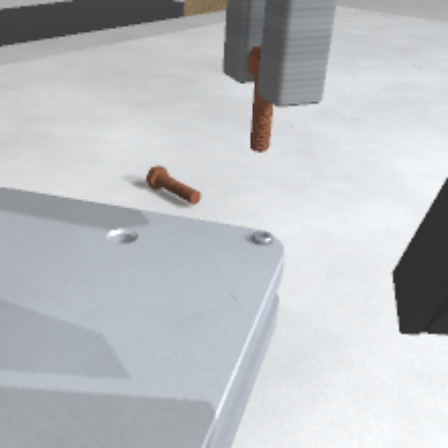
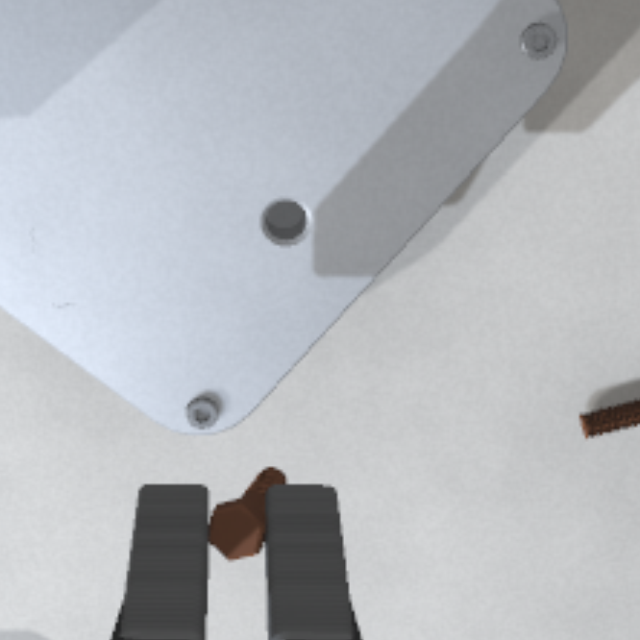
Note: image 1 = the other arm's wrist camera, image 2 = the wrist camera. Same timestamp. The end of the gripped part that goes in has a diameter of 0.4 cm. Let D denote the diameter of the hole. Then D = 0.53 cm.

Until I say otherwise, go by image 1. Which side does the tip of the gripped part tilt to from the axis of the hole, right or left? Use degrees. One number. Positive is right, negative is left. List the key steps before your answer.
Tip at (259, 146)
10 mm back along its center line: (263, 103)
If it were straight, that would be at (264, 96)
The difference has a component of 2.3 px left
At about 5.18 px/mm, that's 2.3 / 5.18 = 0.4 mm
Its tail end leans asin(0.4 / 10) = 2° that way, so its tip points right
So: 2
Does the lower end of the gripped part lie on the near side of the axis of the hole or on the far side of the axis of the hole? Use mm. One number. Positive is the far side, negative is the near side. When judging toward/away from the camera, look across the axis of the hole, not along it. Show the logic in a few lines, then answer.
Image 1: tip at (259, 146), hole at (122, 236)
Image 2: tip at (272, 481), hole at (286, 221)
Let g be the gap along the axis, d the offset away from image 1's camera, and s the offset to the right in image 1
s ≈ 27.2 mm
In image 1 it looks 17.8 mm out along the axis: 0.9 g + 0.44 d - 0.05 s = 17.8
In image 2 it looks -7.0 mm across the axis (right is positive): 0.84 d - 0.55 s = -7.0
Solving: g = 16.7 mm, d = 9.5 mm
So: 9.5
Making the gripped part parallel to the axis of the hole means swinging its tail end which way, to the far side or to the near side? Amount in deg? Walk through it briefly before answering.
If it were straight, the gripped part would be seen about 71° from end-on
It's seen about 54° from end-on
Its tail end leans 71 - 54 = 17° to the near side, so its tip points to the far side
So: far side, 17°
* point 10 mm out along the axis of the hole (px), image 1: (121, 190)
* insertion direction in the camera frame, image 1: [-0.04, 0.83, 0.56]
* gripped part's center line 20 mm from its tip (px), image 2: (234, 533)
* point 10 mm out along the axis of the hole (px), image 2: (290, 246)
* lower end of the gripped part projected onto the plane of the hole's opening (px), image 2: (267, 425)
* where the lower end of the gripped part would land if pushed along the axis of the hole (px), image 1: (252, 222)
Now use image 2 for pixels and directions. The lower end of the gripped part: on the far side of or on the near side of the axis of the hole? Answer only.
far side
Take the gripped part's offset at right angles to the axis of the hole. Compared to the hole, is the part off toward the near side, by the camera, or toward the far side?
Toward the far side, 28.3 mm.
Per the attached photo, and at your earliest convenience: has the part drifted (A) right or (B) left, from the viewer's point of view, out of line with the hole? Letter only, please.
B
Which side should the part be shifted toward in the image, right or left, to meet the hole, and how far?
Right, 5.7 mm
